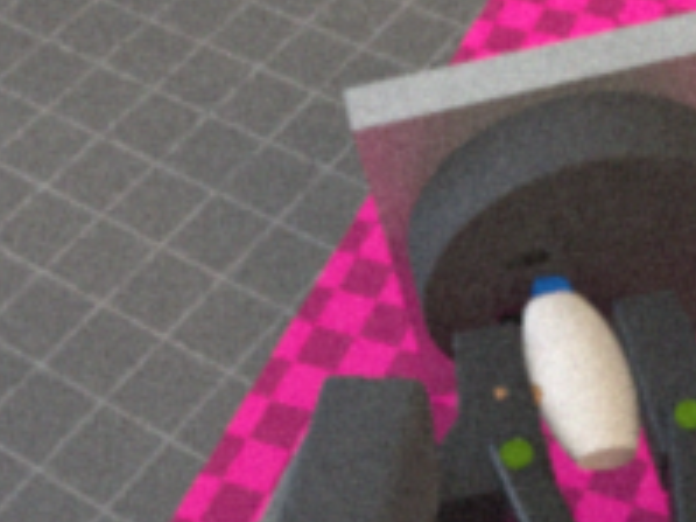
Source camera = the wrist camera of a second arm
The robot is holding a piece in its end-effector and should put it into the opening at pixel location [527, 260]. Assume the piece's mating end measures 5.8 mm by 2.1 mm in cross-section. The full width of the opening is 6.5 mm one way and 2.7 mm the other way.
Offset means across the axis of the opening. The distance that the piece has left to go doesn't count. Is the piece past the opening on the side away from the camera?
Yes
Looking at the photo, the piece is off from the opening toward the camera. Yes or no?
No
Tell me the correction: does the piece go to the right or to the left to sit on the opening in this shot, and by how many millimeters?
To the left, 2 millimeters
